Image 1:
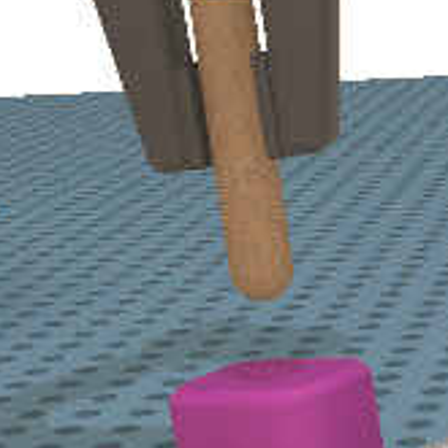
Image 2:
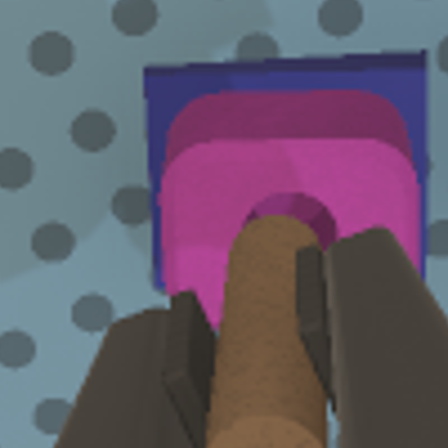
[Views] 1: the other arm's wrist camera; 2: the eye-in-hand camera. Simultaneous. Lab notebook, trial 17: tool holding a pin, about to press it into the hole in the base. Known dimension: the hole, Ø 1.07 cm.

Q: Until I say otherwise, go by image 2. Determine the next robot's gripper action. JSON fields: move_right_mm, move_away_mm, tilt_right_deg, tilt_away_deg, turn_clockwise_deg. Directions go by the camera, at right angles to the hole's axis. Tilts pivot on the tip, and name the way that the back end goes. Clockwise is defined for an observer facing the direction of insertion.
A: {"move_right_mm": 1.4, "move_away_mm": 3.8, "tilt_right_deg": 1, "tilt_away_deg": 3, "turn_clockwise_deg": 0}
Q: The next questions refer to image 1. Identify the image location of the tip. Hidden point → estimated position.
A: (266, 300)
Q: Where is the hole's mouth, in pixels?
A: (270, 372)
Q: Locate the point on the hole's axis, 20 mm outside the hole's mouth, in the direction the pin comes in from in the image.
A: (249, 246)
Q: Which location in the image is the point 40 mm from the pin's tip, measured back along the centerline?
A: (227, 43)
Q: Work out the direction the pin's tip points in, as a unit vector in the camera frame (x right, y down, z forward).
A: [0.14, 0.98, 0.13]
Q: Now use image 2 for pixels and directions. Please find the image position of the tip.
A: (277, 245)
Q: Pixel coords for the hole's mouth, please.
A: (289, 235)
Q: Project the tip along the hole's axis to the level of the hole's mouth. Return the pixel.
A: (276, 204)
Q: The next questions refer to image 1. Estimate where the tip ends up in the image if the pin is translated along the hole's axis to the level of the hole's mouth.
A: (277, 366)
